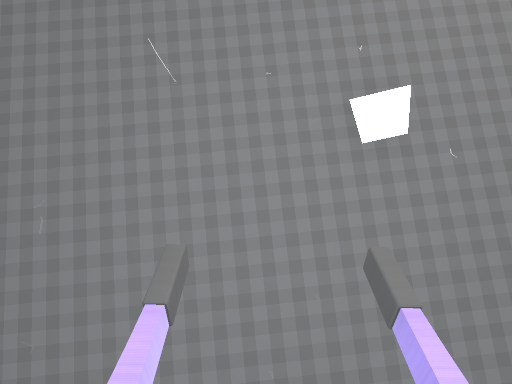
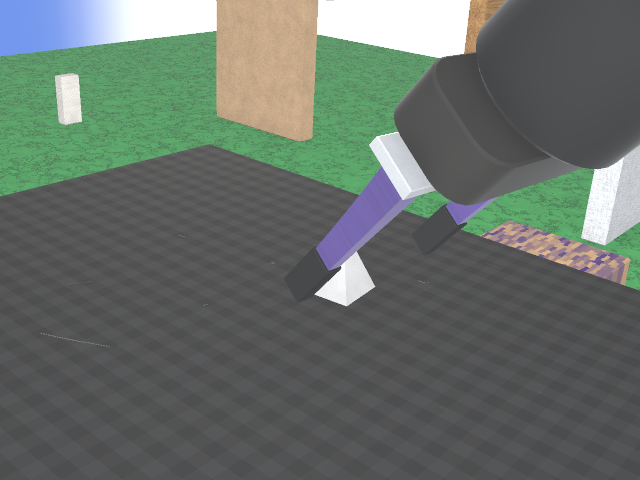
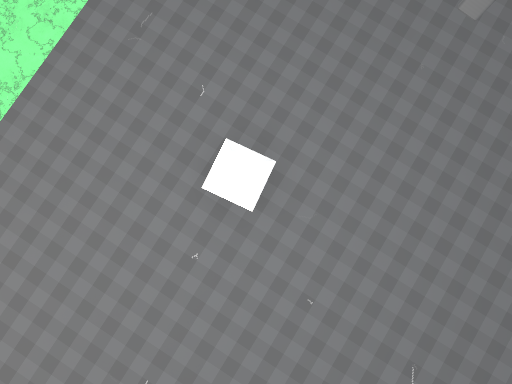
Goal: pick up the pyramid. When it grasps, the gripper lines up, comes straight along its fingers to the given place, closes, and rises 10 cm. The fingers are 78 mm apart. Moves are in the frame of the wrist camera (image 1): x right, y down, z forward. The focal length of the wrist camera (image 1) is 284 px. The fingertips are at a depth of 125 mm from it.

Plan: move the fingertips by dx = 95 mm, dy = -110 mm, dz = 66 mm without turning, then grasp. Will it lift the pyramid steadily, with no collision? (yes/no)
no
